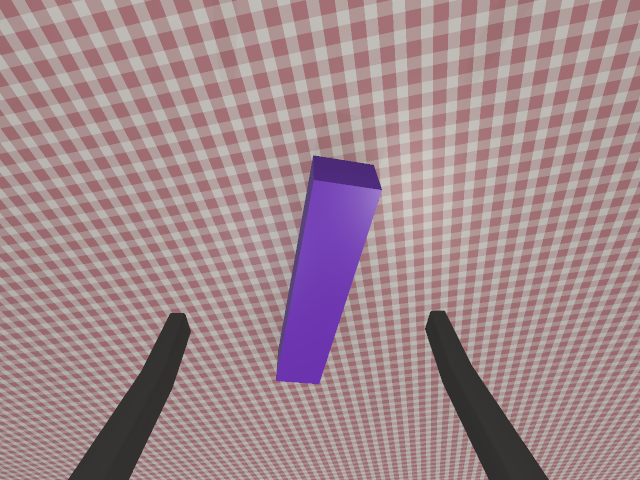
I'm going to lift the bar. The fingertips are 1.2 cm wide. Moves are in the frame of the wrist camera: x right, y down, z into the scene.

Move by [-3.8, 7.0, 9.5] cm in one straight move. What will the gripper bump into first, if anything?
Nothing

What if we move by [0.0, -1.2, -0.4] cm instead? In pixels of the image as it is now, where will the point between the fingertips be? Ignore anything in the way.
[308, 291]

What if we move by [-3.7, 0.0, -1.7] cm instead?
[196, 333]

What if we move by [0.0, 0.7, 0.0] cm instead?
[309, 339]

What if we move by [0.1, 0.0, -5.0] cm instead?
[305, 369]

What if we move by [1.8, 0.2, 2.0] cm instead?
[351, 316]

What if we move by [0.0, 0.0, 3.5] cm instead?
[311, 305]

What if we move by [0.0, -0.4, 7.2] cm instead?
[312, 287]
